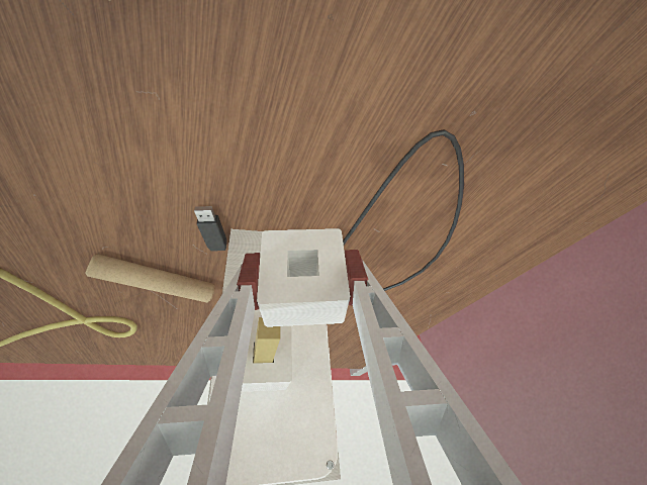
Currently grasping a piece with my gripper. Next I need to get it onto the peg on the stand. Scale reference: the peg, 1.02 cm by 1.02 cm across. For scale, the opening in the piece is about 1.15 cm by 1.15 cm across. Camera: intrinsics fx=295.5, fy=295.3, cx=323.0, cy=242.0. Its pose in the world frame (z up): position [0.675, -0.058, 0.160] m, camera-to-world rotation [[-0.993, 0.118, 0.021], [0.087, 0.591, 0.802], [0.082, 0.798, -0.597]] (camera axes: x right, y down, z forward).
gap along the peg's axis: 25 mm

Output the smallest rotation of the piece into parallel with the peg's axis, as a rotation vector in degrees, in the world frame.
[0, 0, -11]
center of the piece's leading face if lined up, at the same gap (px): x=274, y=304

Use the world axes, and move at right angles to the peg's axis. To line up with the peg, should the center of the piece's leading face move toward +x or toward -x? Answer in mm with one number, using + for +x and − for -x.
11
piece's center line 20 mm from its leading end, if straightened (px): x=313, y=263

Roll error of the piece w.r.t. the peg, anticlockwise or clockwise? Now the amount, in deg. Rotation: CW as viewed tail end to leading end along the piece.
clockwise, 1 degree
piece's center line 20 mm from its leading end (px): x=303, y=263
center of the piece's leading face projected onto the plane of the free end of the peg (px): x=294, y=313

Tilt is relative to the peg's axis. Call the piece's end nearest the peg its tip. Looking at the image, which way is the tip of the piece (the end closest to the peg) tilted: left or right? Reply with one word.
right

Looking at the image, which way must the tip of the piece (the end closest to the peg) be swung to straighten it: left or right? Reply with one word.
left
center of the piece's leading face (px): x=303, y=289

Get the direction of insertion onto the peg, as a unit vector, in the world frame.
[0.31, 0.95, 0.00]
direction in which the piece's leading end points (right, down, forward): [-0.04, 0.60, 0.80]
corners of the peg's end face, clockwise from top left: x=258, y=317, x=280, y=317, x=280, y=338, x=257, y=338
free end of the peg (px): x=269, y=328

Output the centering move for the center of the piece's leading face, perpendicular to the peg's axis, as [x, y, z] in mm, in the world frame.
[11.5, -3.8, 7.3]

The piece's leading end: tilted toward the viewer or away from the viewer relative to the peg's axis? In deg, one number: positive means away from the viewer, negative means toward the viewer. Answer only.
3

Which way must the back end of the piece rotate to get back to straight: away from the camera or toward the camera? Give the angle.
Away from the camera, 3°
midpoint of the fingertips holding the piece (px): x=303, y=263

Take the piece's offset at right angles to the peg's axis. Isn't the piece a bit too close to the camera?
No

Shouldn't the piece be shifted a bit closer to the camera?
Yes
